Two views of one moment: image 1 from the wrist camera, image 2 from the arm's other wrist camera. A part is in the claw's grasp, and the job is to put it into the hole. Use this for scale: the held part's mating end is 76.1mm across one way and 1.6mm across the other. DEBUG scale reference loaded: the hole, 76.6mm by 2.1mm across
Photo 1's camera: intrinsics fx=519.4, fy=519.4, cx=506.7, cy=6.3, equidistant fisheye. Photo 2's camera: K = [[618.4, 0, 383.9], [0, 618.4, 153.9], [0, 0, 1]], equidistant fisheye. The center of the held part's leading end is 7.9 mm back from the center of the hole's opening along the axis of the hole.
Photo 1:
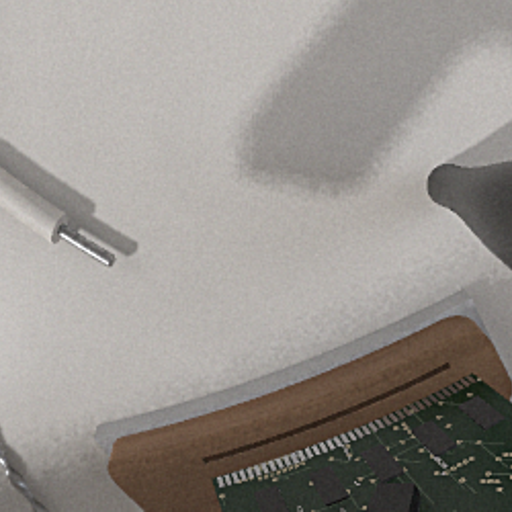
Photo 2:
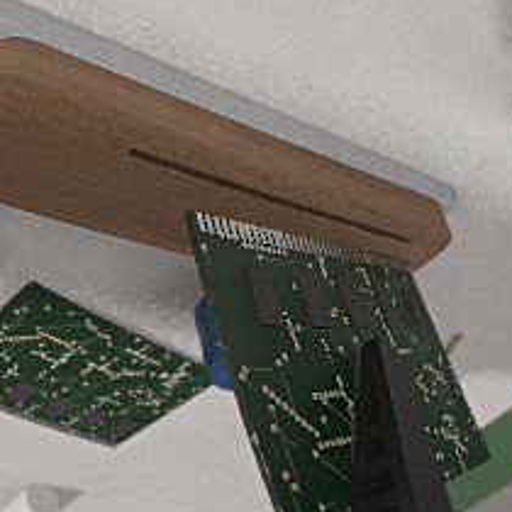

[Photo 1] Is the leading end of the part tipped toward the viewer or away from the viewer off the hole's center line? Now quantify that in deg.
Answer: 0°
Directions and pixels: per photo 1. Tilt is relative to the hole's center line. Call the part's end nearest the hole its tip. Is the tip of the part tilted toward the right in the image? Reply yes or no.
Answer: no
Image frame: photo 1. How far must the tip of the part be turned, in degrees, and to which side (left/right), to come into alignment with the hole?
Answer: 12 degrees, right
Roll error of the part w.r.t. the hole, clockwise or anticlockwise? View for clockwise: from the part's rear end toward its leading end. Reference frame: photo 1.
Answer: Clockwise
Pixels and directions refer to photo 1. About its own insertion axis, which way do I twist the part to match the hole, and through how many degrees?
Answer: Counterclockwise, through 10 degrees.
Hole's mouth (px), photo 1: (323, 421)
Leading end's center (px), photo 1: (349, 433)
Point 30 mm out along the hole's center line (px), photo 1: (345, 500)
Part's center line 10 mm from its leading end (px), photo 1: (365, 456)
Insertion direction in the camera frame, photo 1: [-0.43, 0.06, 0.90]
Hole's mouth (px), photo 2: (290, 205)
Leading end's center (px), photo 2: (318, 241)
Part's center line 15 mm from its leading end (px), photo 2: (341, 304)
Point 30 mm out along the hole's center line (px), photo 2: (320, 327)
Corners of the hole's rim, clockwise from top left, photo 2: (138, 151), (409, 238), (403, 243), (133, 158)
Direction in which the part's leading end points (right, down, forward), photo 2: [-0.36, -0.81, 0.46]
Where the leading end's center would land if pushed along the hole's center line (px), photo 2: (311, 212)
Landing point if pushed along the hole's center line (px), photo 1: (343, 414)
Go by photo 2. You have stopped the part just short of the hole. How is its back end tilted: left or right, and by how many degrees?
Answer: Right, 5°
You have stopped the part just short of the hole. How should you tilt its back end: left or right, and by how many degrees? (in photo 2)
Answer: Left, 5°
